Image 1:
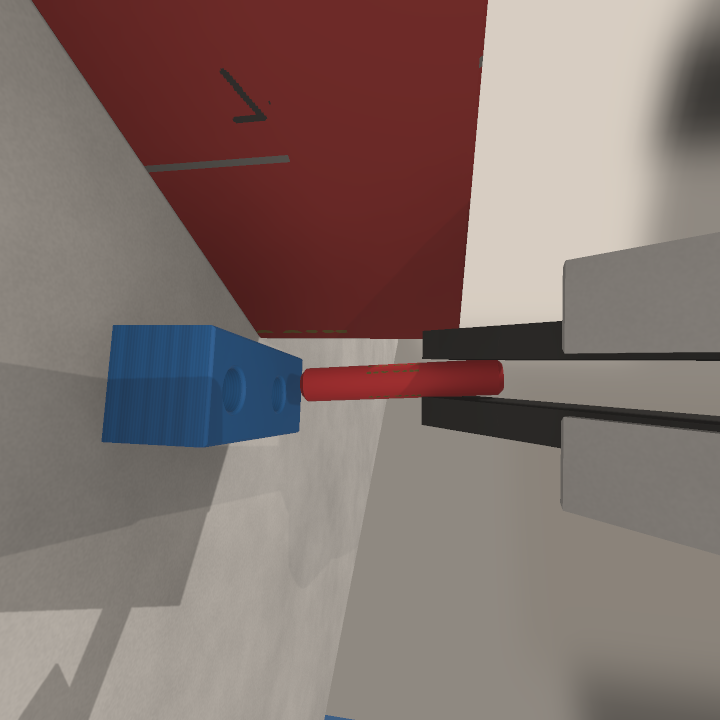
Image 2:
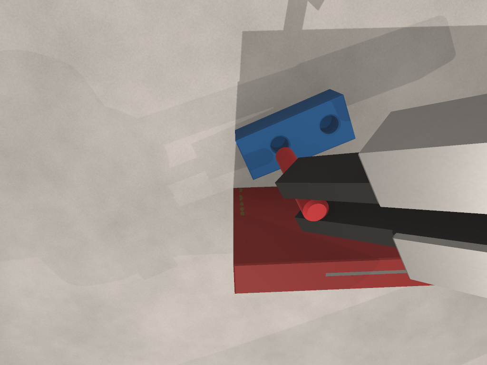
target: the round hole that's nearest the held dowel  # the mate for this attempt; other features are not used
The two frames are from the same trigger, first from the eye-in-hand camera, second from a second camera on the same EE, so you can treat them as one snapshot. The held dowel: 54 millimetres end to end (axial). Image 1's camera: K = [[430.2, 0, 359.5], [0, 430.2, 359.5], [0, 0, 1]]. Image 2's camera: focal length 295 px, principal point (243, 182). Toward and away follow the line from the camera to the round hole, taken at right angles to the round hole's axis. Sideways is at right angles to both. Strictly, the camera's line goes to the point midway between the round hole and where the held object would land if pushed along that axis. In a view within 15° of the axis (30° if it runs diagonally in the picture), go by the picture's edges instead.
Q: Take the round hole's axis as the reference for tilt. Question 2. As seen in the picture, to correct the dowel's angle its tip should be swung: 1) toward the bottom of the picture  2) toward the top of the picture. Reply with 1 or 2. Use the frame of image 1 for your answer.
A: 2

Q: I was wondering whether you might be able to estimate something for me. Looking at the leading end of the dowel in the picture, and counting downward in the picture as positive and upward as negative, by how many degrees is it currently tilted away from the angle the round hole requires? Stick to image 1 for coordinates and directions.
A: +4°

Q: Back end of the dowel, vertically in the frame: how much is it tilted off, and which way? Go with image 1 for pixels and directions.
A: 4°, up

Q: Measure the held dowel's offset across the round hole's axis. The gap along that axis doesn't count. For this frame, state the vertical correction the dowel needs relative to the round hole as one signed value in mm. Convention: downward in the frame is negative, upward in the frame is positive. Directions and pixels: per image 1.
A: -2.9 mm

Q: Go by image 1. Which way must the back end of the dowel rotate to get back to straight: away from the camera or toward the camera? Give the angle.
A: Away from the camera, 2°

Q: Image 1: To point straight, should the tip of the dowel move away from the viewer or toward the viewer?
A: toward
